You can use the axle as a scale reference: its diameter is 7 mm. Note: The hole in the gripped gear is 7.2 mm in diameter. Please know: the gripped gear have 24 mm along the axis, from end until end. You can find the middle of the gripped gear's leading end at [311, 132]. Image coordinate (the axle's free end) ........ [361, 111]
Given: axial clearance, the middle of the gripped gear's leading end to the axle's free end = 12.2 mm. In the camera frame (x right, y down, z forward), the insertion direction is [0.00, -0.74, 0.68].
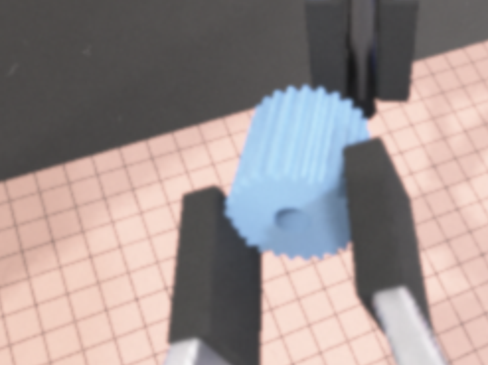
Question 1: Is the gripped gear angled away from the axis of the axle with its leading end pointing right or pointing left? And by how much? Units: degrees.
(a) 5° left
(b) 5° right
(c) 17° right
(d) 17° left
b
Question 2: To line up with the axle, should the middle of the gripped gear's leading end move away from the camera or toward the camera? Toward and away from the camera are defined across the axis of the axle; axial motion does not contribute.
Away
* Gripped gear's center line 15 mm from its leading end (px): [299, 186]
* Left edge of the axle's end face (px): [346, 110]
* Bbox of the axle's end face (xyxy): [346, 99, 376, 122]
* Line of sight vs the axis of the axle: 43°
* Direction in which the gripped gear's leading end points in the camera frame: [0.09, -0.71, 0.69]
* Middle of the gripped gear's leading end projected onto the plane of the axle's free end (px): [313, 93]
